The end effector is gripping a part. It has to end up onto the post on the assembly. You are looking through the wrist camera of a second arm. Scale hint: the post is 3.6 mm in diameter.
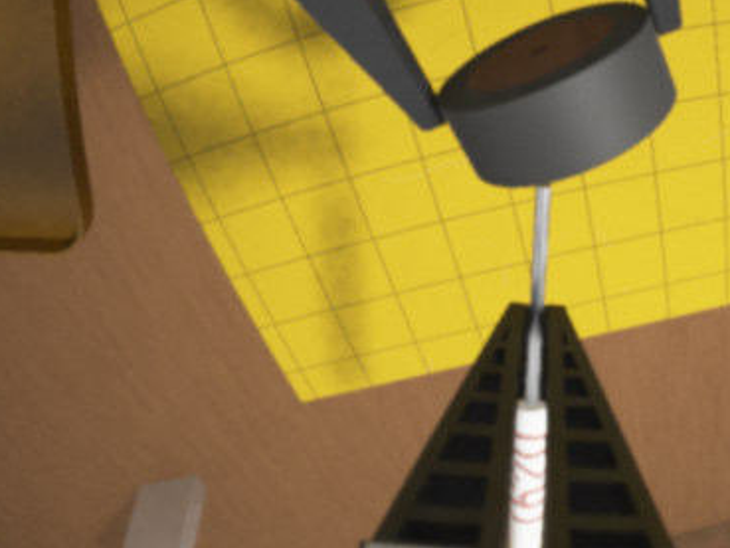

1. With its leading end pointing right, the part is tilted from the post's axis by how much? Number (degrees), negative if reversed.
+26
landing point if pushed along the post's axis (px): (569, 179)
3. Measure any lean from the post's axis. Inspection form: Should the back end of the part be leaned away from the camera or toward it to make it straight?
The back end should be leaned 9° away from the camera.
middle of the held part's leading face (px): (573, 125)
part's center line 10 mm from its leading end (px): (556, 87)
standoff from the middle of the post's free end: 13 mm
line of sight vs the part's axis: 67 deg
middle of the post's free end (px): (543, 185)
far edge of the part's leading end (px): (568, 87)
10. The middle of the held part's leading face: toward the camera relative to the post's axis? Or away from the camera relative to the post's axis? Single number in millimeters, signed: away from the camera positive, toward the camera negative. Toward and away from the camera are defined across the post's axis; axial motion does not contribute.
+5
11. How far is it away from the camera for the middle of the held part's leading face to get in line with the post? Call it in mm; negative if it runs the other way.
-5
